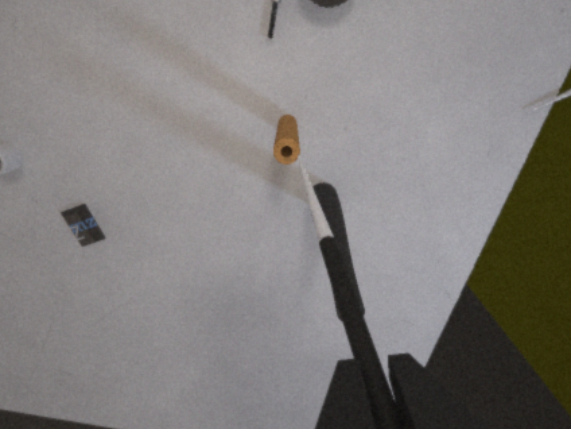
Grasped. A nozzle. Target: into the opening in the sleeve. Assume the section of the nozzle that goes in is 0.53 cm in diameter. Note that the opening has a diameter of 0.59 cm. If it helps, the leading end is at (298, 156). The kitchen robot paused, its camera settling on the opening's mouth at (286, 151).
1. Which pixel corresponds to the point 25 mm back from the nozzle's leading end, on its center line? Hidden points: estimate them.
(309, 188)

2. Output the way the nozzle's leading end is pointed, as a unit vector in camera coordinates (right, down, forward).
[-0.17, -0.53, 0.83]

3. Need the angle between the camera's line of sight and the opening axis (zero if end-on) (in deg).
15.8

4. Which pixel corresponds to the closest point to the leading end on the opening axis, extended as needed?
(286, 153)

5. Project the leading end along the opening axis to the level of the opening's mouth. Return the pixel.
(298, 154)

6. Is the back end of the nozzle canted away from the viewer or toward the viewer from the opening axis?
away

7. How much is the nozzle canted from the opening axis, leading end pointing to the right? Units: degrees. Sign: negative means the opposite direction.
-8.6

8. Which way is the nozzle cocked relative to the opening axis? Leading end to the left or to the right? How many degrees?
8.6° left

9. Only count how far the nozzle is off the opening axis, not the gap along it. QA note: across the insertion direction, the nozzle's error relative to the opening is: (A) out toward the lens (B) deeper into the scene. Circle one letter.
B

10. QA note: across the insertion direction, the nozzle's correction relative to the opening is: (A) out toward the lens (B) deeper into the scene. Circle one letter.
A
